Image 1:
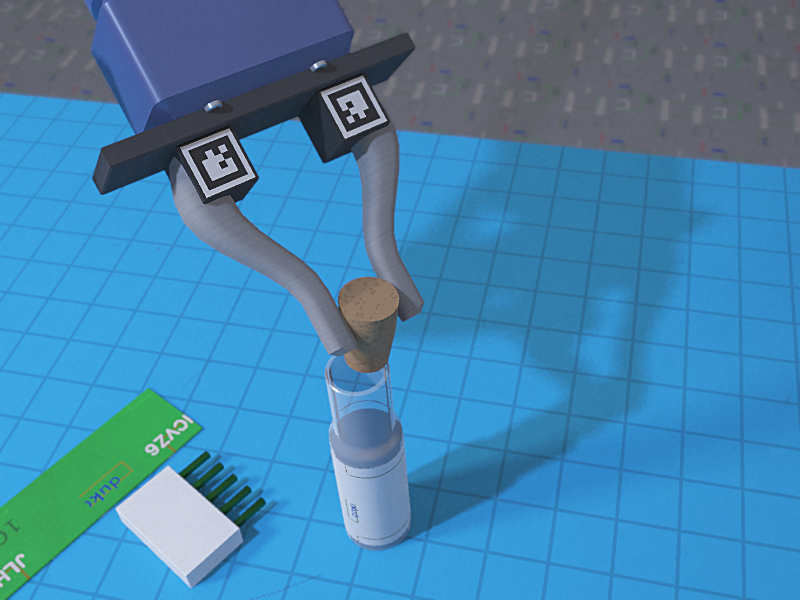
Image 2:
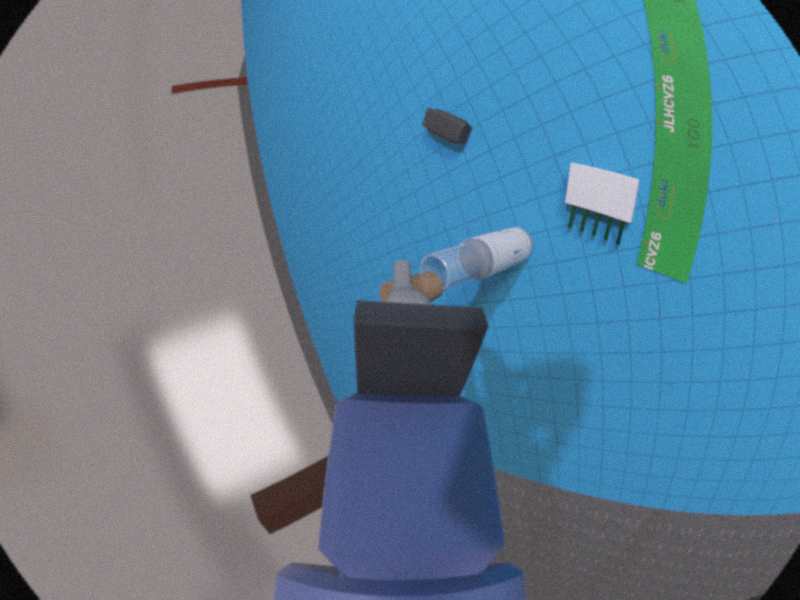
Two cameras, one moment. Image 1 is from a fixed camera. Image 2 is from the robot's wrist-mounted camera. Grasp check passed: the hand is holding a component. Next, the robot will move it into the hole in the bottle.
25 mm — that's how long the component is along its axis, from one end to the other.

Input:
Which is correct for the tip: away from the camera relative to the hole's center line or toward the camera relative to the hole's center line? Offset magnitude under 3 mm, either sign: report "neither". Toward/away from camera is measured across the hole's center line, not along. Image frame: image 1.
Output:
away

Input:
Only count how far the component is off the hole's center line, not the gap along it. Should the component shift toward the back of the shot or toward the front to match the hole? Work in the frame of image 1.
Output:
Toward the front

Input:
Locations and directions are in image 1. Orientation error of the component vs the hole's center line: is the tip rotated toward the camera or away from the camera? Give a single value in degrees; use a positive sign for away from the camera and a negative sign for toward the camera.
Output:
2

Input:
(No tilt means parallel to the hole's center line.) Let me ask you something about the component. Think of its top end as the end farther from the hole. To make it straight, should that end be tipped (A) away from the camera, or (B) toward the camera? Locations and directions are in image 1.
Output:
A

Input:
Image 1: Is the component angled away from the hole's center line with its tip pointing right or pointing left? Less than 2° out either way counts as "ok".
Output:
left

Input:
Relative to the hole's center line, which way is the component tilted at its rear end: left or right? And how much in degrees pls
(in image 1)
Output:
right, 6°

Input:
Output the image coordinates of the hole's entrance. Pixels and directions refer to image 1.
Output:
x=357, y=369

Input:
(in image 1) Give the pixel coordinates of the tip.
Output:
x=366, y=355

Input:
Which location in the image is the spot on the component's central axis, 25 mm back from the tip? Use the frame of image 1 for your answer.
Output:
x=368, y=299

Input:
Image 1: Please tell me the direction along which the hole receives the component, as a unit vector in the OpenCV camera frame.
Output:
[0.06, 0.69, 0.72]

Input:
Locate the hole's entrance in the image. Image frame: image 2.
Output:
x=434, y=273

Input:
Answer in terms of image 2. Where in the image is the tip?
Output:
x=433, y=284

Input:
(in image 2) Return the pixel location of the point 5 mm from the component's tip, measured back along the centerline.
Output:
x=425, y=287

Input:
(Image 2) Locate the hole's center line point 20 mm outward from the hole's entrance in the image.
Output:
x=402, y=284

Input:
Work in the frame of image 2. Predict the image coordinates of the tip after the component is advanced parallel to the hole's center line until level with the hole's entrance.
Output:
x=434, y=284

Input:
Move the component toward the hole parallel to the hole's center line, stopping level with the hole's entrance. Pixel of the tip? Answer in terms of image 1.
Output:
x=366, y=357

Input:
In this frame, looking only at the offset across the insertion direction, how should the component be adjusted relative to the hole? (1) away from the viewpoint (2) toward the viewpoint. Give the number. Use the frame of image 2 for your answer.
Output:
2
